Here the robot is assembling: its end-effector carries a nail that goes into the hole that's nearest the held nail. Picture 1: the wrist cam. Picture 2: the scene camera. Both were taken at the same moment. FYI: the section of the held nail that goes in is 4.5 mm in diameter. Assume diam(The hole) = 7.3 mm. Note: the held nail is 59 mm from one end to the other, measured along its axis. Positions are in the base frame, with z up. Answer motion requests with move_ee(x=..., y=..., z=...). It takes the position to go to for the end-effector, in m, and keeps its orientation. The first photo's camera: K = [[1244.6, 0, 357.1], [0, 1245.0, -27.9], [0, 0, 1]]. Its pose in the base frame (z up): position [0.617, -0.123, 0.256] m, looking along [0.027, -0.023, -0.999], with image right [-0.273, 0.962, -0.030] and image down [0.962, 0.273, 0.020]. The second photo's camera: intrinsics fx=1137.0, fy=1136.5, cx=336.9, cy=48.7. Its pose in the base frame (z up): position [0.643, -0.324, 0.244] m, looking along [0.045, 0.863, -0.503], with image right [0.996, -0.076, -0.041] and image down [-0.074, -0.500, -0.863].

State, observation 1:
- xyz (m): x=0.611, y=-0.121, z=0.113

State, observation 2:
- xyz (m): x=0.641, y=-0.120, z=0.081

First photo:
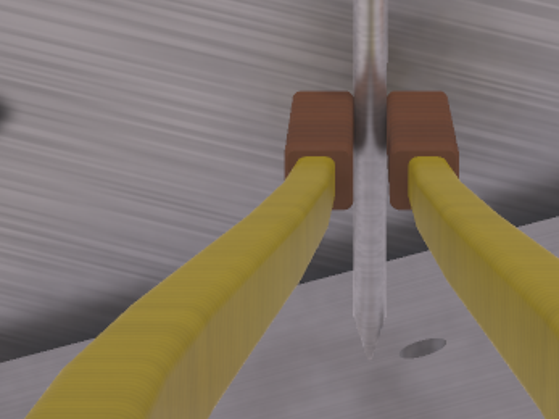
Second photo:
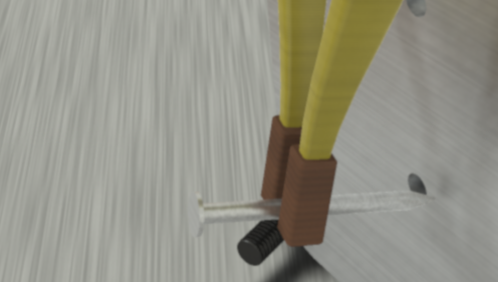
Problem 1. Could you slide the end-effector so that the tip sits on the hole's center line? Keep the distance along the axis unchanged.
move_ee(x=0.637, y=-0.113, z=0.079)
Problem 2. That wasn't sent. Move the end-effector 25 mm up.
move_ee(x=0.641, y=-0.120, z=0.106)
